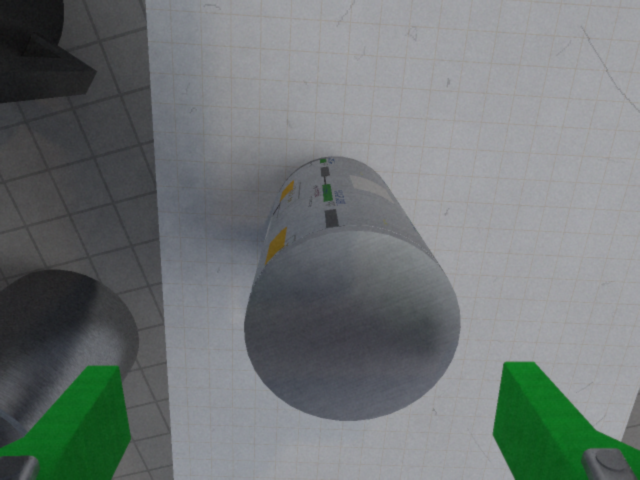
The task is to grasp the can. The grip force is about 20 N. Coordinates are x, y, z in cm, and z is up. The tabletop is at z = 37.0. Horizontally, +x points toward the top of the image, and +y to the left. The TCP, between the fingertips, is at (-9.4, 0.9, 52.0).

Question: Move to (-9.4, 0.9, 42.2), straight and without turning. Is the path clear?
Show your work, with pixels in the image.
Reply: Path of the gripper's tip: (312, 402) to (312, 255)
Height above the table: 15.0 cm to 5.2 cm
After 7.9 cm, a finger hits the can at (460, 327).
Answer: No

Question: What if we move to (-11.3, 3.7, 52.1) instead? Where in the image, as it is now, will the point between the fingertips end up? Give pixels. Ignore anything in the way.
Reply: (206, 463)

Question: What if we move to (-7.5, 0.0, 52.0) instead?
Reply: (351, 333)

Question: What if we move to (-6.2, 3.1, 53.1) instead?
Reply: (207, 308)
